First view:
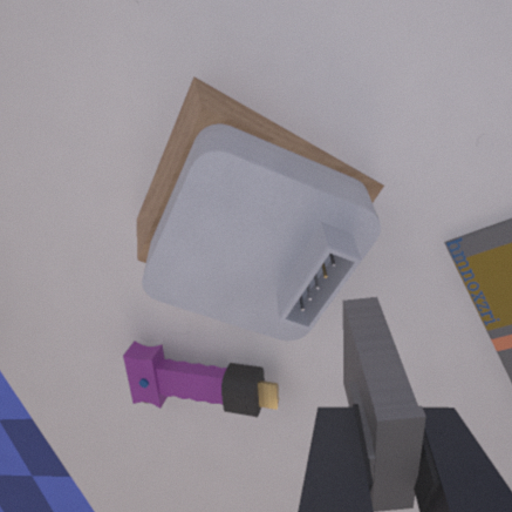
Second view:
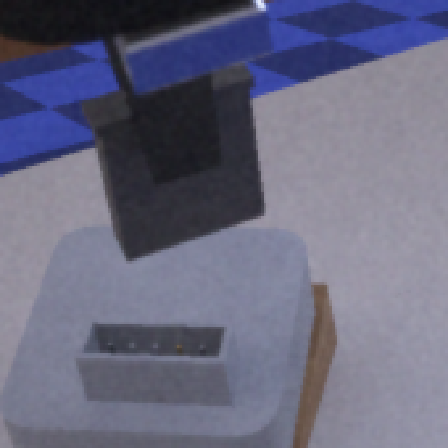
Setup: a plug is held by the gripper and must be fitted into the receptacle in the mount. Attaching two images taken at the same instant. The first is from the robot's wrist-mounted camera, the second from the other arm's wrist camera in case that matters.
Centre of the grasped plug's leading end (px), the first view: x=358, y=341
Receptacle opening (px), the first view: x=318, y=291
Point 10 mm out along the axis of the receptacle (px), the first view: x=324, y=318
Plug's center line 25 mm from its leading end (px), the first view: x=391, y=449
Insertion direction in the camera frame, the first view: [-0.02, -0.57, 0.82]
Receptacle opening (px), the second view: x=154, y=340
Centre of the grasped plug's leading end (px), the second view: x=190, y=227
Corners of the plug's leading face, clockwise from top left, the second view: x=115, y=238, x=250, y=192, x=265, y=216, x=127, y=263
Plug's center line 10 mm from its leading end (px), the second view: x=182, y=181
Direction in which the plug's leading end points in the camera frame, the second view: [0.10, 0.74, 0.67]
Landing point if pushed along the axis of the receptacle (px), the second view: x=212, y=340
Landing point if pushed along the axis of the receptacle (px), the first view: x=337, y=262

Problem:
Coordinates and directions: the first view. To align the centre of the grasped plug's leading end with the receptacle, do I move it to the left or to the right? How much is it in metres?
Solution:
Left, 0.0065 m

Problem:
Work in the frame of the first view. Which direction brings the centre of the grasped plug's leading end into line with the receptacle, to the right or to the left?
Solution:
Left

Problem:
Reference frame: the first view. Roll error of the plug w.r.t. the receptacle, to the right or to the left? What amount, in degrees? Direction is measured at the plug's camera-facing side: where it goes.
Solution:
Left, 31 deg

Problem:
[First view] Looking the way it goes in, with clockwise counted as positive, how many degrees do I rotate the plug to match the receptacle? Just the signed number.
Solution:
+31

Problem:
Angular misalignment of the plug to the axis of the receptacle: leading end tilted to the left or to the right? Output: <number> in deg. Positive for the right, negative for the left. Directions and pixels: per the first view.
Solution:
-1

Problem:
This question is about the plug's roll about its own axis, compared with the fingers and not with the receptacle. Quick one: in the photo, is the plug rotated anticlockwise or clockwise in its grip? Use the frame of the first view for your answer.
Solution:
It's rotated anticlockwise in its grip.

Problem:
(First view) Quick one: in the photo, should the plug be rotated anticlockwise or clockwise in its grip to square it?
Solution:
It should be rotated clockwise in its grip.

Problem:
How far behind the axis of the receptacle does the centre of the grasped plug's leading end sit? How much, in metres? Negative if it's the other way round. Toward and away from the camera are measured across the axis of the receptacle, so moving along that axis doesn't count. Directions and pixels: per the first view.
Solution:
-0.0084

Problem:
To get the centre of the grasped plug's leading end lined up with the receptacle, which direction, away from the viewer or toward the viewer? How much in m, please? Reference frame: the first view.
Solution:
Away, 0.0084 m
